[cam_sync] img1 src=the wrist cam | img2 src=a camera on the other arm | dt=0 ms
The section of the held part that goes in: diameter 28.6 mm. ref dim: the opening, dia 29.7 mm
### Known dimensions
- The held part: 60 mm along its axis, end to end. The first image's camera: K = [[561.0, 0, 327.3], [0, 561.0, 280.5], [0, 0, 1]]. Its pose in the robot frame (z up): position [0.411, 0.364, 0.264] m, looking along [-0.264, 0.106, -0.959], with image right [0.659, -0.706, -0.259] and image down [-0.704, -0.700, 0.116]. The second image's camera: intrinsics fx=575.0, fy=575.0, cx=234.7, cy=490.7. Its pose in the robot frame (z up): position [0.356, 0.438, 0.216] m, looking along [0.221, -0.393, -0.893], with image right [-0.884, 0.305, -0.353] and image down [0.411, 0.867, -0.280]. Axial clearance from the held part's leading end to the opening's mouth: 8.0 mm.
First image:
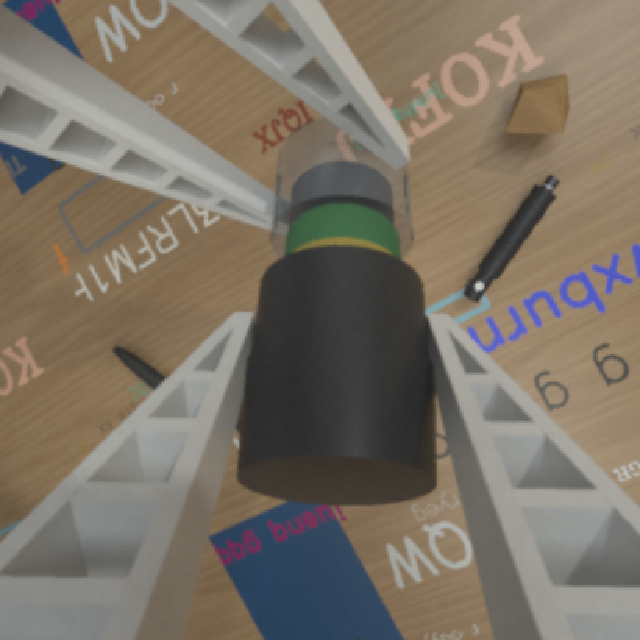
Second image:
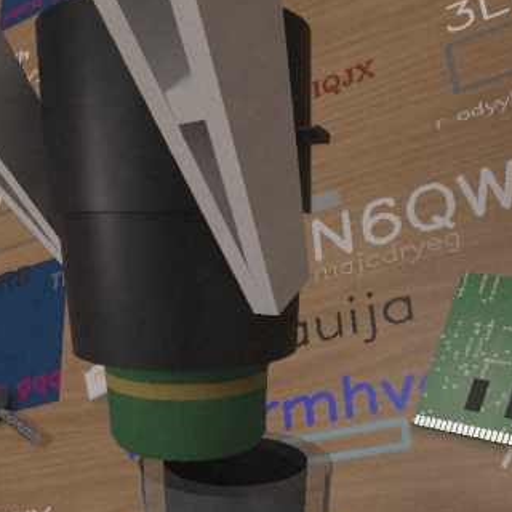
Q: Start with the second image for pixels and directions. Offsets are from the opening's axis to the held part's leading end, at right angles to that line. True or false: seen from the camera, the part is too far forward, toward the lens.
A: True
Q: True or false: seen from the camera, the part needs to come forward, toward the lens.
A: False
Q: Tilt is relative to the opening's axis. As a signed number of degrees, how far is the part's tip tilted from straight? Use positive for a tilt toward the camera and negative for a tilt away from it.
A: -1.6°
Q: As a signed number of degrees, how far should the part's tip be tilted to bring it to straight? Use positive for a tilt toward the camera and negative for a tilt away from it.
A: +1.6°
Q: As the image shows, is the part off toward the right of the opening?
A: No
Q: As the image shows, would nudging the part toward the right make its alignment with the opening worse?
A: No
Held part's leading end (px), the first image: [342, 239]
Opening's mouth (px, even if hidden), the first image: [341, 241]
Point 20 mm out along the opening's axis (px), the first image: [341, 304]
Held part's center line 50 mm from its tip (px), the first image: [337, 434]
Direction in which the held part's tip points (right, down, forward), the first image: [0.04, -0.84, 0.55]
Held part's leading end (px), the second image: [189, 433]
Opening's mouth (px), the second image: [235, 458]
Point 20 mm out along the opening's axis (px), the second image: [235, 360]
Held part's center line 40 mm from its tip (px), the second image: [181, 193]
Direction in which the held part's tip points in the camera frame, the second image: [0.00, 0.91, 0.43]
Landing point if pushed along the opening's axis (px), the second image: [190, 473]
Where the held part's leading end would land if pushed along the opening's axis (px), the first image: [342, 214]
